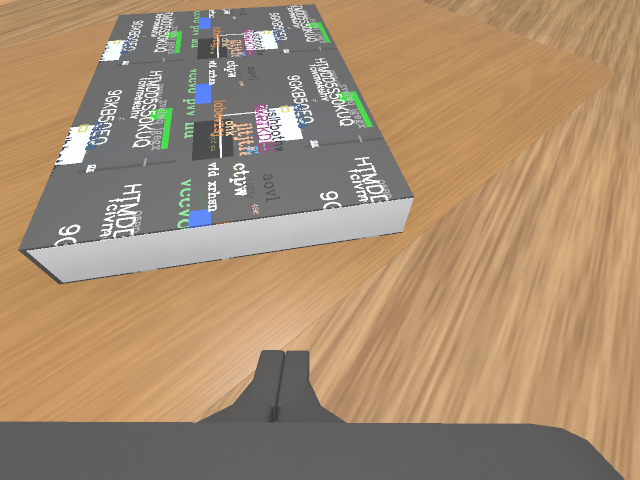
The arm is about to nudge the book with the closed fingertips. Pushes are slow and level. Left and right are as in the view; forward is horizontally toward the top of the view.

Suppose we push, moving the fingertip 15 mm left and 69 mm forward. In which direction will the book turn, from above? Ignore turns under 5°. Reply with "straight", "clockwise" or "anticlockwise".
straight

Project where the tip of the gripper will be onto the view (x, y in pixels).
[261, 206]
